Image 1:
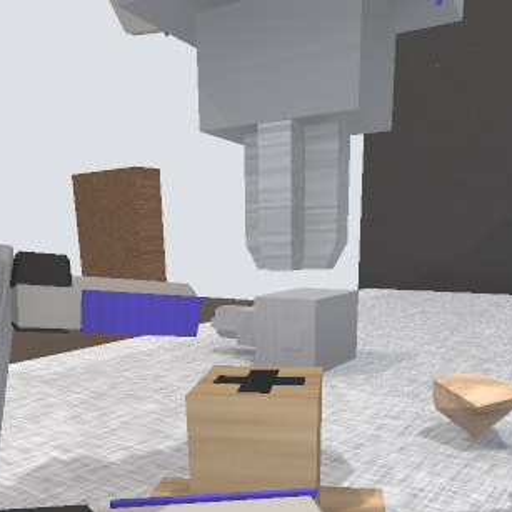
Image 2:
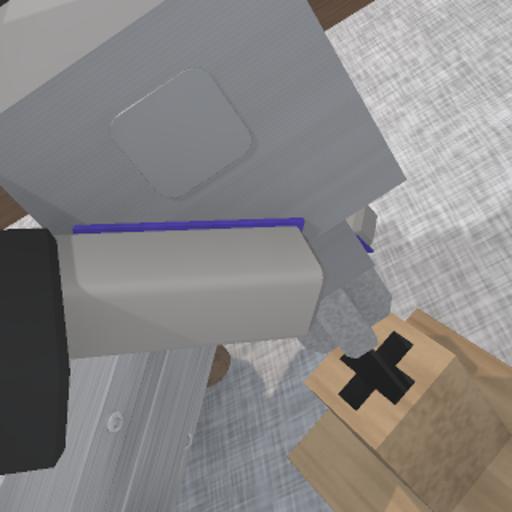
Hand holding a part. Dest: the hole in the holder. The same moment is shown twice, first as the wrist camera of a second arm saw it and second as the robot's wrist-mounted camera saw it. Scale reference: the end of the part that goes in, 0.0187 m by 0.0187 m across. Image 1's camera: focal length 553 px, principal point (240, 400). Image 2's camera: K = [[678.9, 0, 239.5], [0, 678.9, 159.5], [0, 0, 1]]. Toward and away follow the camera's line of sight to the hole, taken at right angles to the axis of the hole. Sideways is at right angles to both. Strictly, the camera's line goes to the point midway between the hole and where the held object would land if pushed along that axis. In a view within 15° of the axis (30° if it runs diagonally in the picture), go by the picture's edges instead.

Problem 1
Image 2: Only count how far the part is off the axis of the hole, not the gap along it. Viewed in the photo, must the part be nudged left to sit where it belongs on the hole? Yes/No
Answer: Yes
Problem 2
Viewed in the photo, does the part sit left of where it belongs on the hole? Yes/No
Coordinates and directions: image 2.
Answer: No
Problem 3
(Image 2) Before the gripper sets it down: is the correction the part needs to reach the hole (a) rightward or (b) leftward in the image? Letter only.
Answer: b
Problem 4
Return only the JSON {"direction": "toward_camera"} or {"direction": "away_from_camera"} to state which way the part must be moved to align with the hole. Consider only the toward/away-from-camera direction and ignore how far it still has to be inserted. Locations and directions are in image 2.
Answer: {"direction": "away_from_camera"}
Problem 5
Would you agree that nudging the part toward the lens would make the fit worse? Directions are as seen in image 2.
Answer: Yes
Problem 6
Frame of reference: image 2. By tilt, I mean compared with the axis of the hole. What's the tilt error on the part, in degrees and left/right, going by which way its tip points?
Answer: 2° left
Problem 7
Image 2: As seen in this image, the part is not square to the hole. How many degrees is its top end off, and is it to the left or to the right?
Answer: 2 degrees, to the right
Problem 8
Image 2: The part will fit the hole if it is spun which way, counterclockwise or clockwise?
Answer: counterclockwise
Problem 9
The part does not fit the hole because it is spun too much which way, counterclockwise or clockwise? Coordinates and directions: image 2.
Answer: clockwise
